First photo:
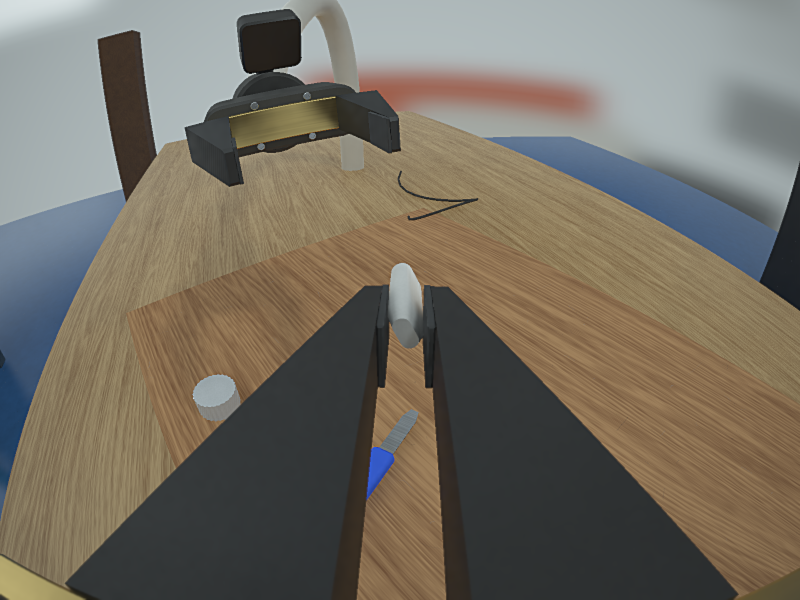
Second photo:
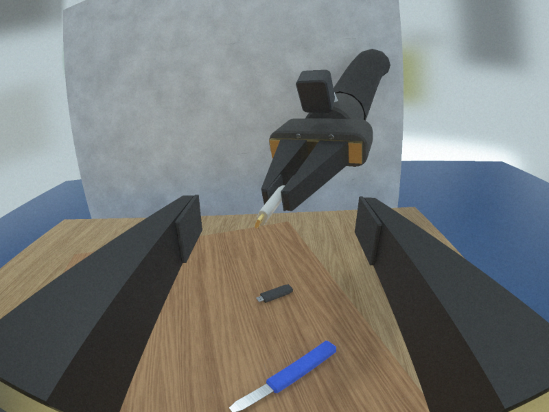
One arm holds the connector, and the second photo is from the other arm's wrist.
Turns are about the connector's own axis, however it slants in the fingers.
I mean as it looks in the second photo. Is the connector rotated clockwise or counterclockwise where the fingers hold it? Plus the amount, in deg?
27 degrees clockwise

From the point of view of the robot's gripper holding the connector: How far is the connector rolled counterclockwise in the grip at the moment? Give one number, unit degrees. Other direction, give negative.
+27

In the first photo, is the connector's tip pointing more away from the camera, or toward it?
away
